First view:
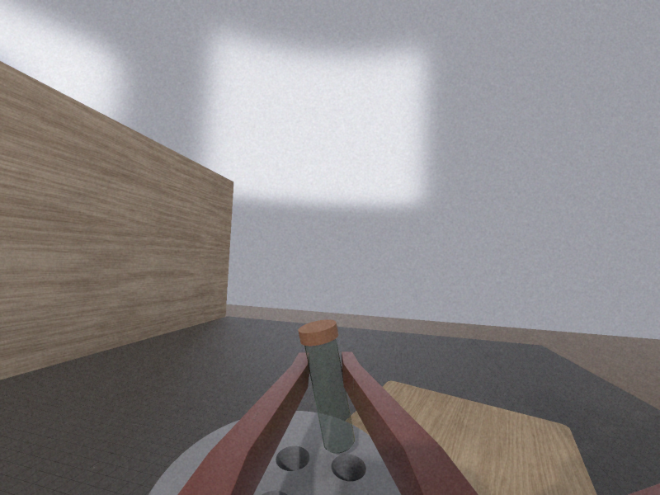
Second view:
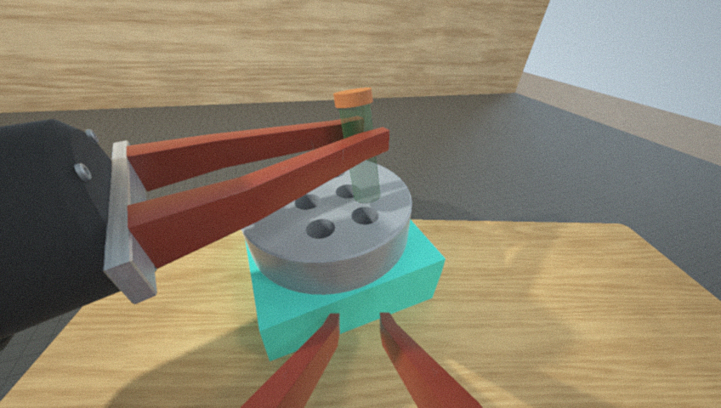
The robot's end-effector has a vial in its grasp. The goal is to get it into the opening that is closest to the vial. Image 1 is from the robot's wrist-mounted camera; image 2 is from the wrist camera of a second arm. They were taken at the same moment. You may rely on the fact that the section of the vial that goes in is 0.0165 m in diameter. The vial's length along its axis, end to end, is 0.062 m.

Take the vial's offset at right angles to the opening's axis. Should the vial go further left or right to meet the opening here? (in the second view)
left

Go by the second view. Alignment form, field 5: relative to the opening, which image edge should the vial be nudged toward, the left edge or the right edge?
Left edge

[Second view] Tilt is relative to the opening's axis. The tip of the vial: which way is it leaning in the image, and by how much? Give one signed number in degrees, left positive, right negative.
-7°

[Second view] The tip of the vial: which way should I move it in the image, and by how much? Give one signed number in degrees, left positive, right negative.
7°

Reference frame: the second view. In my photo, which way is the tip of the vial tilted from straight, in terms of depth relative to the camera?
Toward the camera

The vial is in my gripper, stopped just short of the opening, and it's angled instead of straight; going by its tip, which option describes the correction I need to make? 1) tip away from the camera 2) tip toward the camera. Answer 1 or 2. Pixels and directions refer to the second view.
1

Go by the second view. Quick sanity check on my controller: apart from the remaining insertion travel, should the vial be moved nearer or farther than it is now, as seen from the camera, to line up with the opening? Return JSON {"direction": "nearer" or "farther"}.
{"direction": "nearer"}

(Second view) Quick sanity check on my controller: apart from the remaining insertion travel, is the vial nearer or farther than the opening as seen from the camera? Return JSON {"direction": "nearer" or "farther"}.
{"direction": "farther"}

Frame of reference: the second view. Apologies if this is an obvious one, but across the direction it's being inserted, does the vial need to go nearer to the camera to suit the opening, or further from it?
nearer
